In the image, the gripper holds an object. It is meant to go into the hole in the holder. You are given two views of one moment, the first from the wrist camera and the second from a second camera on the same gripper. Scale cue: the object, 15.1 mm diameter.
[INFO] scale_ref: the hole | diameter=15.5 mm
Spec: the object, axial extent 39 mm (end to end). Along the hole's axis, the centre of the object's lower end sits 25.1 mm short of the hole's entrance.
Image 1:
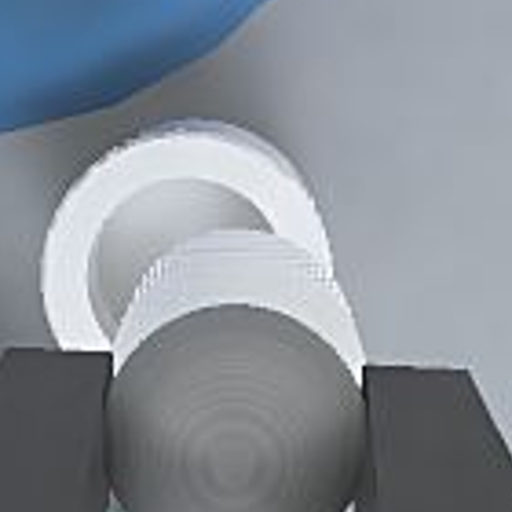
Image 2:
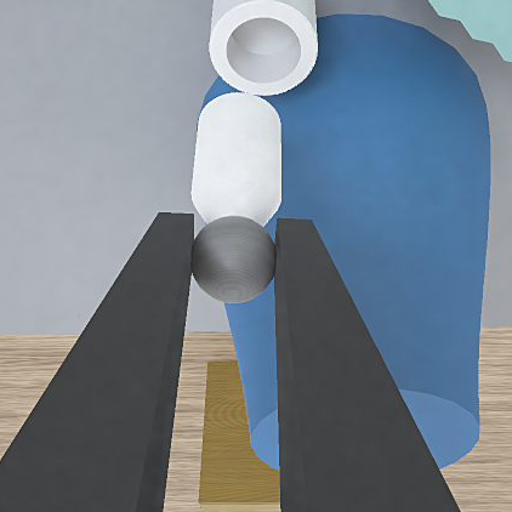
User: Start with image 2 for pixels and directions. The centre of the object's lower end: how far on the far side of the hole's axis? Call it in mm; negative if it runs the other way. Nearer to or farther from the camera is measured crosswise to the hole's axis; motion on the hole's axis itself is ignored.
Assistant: -1.5
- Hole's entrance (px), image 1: (187, 279)
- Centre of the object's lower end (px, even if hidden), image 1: (239, 344)
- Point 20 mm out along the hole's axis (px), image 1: (178, 310)
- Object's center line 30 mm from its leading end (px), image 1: (235, 430)
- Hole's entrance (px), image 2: (263, 51)
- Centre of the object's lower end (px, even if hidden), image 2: (239, 125)
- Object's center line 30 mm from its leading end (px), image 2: (234, 249)
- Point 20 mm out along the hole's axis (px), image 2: (262, 114)
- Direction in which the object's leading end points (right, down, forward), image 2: [0.01, -0.80, 0.60]
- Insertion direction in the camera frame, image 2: [0.01, -0.81, 0.59]
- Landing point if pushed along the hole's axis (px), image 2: (243, 44)
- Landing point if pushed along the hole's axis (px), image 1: (241, 300)
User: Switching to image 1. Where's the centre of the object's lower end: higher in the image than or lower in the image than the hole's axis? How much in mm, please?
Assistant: Lower, 1.6 mm
